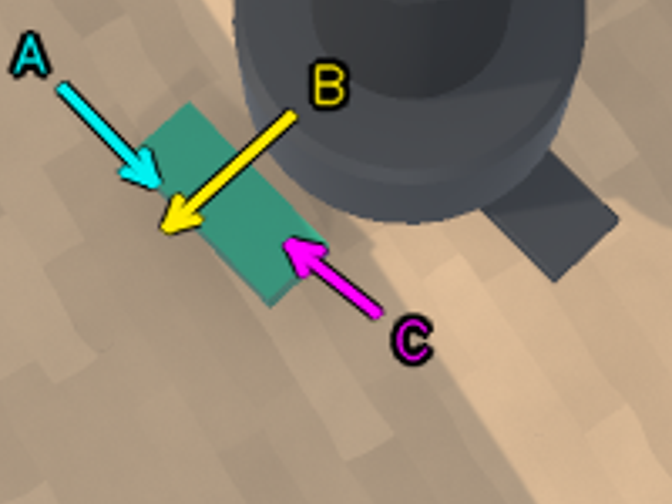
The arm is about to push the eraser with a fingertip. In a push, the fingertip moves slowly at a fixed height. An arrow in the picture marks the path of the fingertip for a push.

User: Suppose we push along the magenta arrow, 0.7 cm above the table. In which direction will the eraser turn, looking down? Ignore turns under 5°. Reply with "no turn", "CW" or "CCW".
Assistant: no turn
